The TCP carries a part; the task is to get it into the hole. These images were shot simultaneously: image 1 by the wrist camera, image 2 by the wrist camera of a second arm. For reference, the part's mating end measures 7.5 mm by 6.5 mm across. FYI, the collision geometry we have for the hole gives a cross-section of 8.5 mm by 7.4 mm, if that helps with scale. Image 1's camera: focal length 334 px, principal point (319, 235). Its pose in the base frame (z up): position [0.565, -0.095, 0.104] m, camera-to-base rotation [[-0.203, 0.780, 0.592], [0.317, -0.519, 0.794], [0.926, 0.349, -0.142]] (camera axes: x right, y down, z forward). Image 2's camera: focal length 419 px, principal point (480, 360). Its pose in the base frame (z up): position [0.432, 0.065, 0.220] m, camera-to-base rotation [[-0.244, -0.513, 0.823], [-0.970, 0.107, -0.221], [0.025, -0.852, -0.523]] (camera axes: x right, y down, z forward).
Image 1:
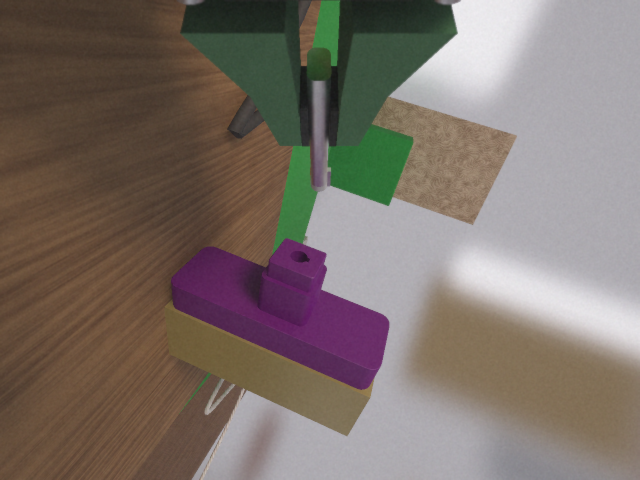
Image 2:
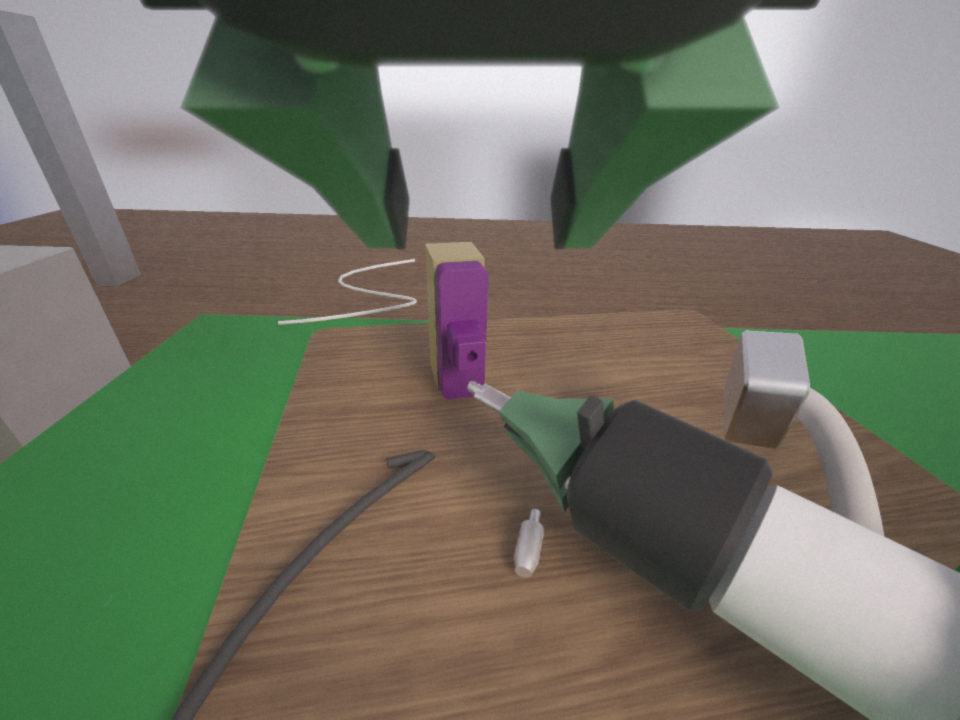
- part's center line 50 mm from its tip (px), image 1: (319, 81)
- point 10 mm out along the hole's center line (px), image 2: (475, 364)
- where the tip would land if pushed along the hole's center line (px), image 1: (304, 246)
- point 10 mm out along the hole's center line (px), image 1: (303, 238)
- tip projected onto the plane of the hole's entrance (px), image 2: (460, 358)

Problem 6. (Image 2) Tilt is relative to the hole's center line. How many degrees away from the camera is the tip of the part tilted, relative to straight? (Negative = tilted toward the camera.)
-12°
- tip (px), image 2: (471, 386)

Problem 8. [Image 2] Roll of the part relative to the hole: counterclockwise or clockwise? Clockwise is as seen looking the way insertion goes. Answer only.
counterclockwise

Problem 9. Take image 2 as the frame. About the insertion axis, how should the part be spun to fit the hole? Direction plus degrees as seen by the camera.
CW 22°
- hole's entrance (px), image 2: (472, 356)
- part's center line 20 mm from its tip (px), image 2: (496, 400)
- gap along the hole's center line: 31.3 mm
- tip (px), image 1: (319, 184)

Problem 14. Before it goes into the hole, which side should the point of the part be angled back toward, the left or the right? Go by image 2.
It should be angled back toward the right.

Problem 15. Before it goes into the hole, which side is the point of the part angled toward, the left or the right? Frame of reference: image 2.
It's angled toward the left.
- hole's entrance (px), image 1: (299, 256)

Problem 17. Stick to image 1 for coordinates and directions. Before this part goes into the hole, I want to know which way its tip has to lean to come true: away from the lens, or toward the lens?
Toward the lens

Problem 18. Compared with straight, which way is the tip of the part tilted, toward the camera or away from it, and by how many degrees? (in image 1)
Away from the camera, 32°
